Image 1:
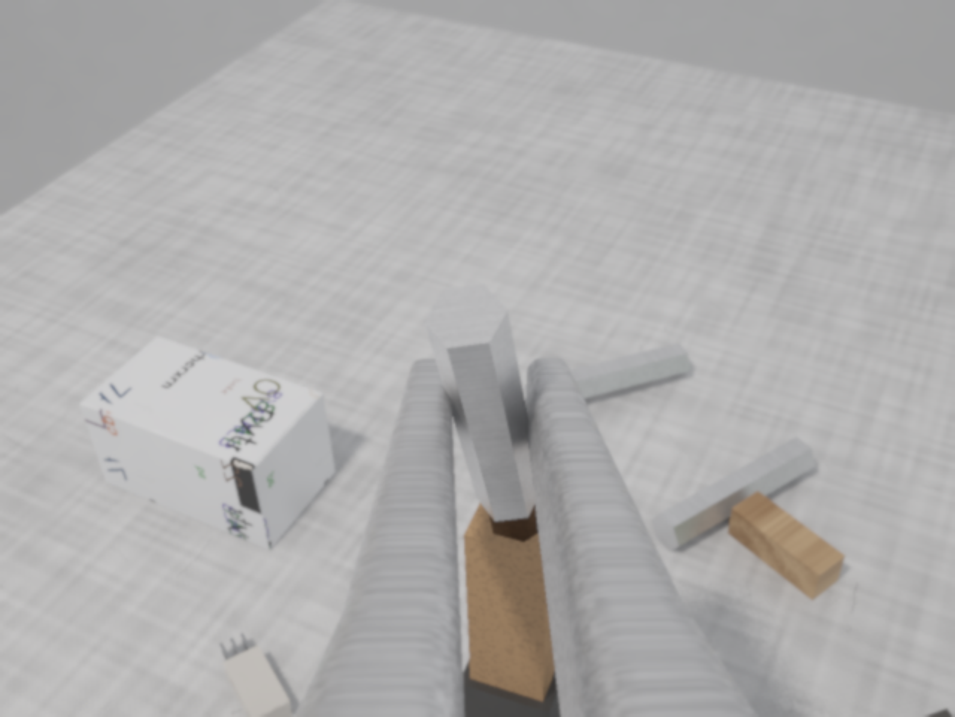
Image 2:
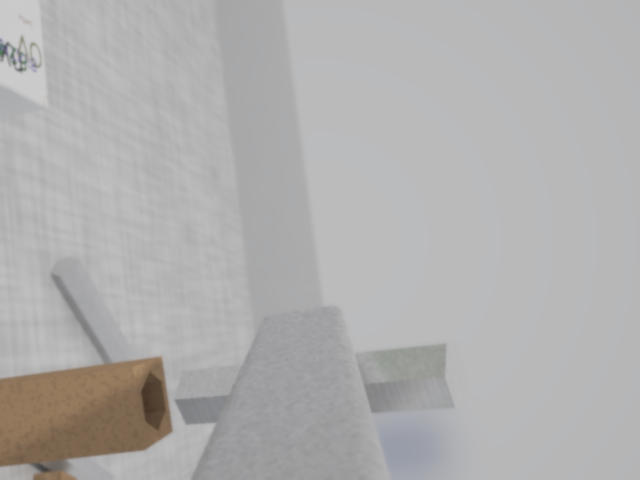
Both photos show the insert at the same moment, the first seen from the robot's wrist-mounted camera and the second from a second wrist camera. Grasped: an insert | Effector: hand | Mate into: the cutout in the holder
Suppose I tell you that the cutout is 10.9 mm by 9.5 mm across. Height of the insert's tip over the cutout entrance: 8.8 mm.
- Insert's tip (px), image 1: (509,493)
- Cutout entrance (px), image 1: (517,517)
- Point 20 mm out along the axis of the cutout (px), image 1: (518,431)
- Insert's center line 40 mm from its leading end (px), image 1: (474,353)
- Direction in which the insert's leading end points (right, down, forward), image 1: [0.14, 0.56, 0.82]
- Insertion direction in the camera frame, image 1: [0.02, 0.77, 0.64]
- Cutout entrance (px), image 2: (153,401)
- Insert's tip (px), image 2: (193,396)
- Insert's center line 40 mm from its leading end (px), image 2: (403,378)
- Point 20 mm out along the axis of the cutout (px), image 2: (258,387)
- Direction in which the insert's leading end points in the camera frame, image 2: [-0.88, 0.16, 0.45]
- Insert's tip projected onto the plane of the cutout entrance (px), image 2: (146,401)
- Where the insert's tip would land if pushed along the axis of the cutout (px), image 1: (509,530)

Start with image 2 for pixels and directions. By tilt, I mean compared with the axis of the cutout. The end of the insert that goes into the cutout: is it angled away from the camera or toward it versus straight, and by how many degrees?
Away from the camera, 16.8°

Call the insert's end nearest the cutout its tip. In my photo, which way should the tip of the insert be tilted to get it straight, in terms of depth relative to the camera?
Toward the camera

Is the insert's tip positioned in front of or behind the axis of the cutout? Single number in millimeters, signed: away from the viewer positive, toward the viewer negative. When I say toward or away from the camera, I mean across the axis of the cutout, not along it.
-3.1

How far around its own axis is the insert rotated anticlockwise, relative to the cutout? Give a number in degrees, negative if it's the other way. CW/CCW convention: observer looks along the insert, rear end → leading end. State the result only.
23.3

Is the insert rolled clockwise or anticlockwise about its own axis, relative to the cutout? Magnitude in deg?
Anticlockwise, 23.3 degrees

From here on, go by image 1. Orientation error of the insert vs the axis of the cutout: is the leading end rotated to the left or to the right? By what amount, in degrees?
Right, 6.2 degrees

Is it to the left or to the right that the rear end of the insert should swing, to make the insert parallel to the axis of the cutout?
Right
